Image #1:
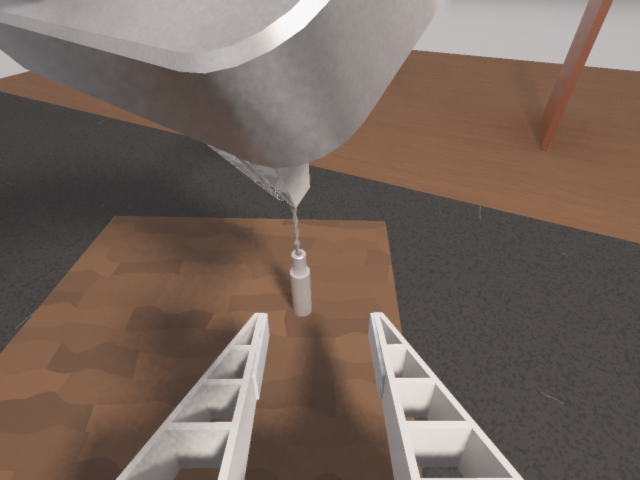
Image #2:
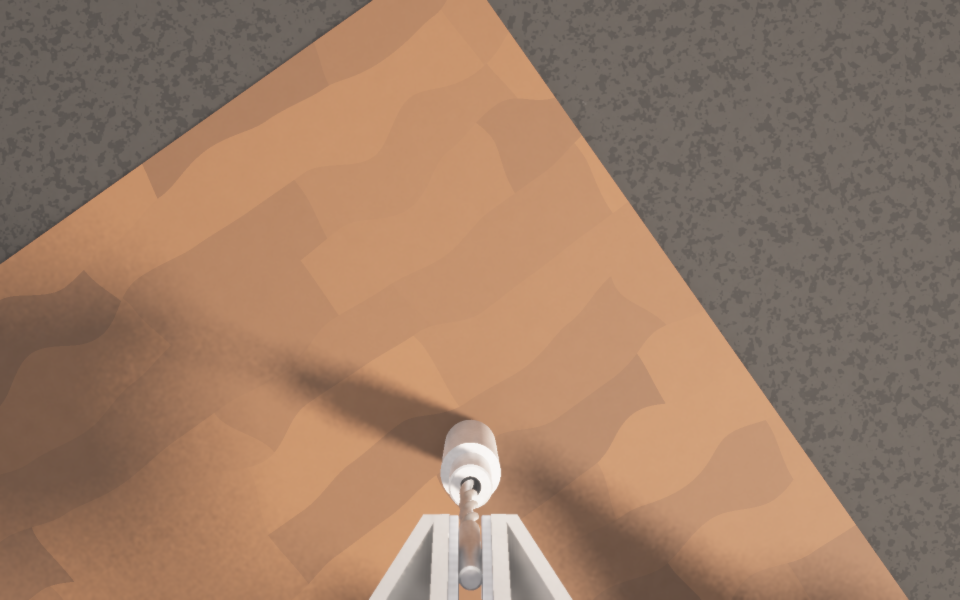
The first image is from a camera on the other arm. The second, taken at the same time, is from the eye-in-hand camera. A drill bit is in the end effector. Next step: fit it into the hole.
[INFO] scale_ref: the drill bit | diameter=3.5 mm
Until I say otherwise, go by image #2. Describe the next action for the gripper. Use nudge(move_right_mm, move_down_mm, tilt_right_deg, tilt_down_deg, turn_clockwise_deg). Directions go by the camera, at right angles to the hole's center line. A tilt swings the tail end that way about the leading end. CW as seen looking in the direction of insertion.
nudge(0.5, 0.0, 0, -1, 0)

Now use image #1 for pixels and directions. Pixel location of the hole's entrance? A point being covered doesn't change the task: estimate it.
[298, 253]

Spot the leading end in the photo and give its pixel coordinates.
[297, 252]

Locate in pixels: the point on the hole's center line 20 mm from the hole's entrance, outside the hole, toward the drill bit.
[296, 227]

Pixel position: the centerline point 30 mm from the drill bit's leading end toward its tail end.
[294, 214]

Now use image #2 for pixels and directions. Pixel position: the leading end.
[468, 487]

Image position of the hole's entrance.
[470, 487]

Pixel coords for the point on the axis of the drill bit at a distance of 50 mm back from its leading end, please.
[470, 561]

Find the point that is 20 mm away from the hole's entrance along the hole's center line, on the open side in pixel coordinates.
[470, 508]

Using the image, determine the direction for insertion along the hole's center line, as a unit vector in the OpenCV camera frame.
[0.00, -0.01, 1.00]

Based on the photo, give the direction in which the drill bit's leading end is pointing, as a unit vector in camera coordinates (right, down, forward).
[-0.01, -0.04, 1.00]

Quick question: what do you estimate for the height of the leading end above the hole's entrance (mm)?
0 mm

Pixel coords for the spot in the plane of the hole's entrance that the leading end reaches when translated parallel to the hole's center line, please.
[468, 487]

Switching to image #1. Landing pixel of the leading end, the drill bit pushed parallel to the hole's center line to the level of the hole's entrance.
[297, 253]

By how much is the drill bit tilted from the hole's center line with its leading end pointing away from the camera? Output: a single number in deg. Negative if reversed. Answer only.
1
